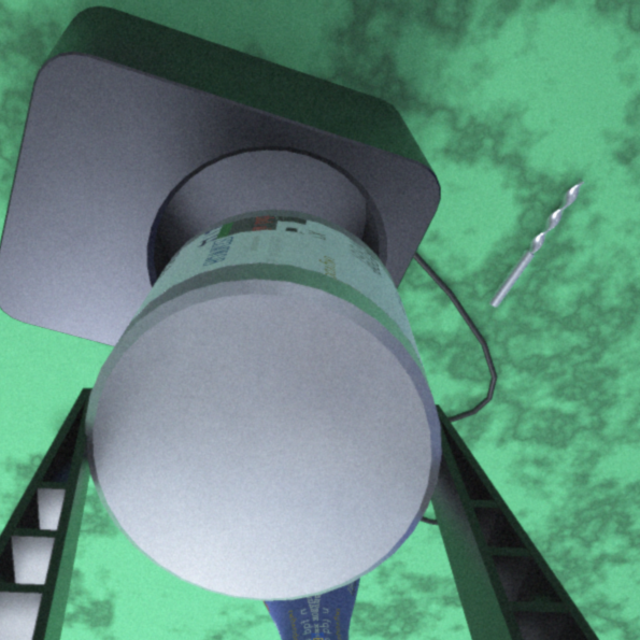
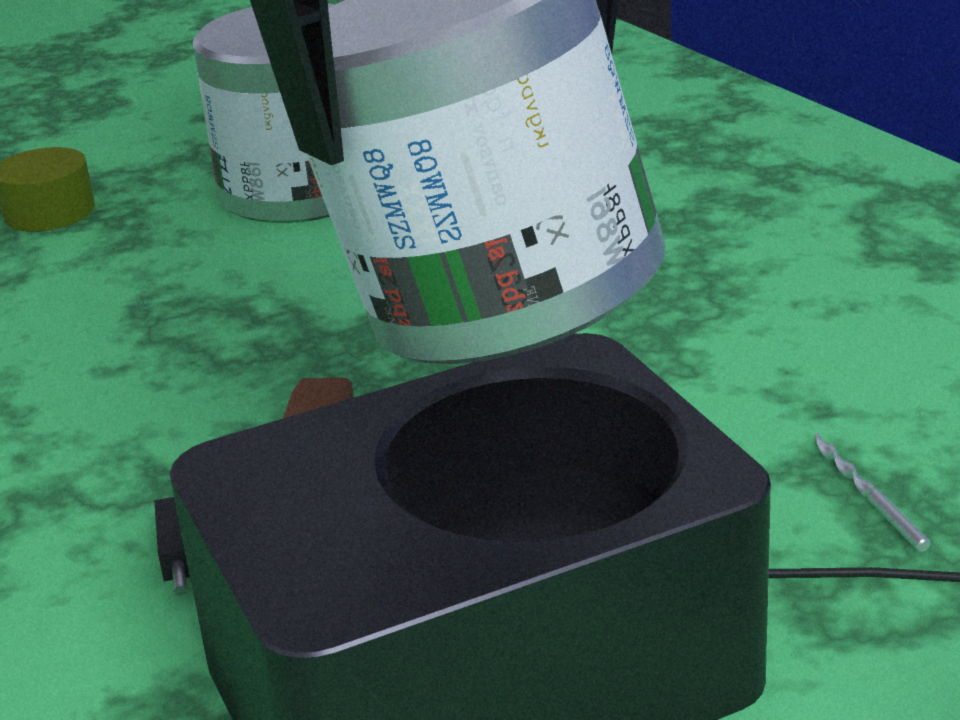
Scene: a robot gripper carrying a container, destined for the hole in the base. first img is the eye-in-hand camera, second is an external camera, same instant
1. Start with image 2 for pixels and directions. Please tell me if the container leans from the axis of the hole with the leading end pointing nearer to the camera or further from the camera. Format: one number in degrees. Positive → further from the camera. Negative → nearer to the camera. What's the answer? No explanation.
-5

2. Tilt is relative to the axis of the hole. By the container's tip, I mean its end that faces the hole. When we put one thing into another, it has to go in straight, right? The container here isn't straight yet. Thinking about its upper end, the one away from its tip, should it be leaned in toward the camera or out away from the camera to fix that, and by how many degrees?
In toward the camera, 5 degrees.

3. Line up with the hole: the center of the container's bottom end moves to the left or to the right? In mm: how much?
0 mm

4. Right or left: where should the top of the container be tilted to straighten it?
right
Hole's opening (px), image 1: (266, 261)
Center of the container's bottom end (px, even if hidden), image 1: (275, 334)
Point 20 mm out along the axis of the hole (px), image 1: (270, 295)
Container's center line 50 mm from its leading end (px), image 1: (263, 418)
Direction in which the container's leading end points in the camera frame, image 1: [0.10, -0.32, 0.94]
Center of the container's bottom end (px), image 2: (520, 292)
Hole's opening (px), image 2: (530, 447)
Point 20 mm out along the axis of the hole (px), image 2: (525, 371)
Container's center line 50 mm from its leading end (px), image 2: (448, 73)
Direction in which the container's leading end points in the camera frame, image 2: [0.30, 0.86, 0.40]
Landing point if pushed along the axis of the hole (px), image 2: (530, 447)
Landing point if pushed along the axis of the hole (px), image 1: (267, 261)
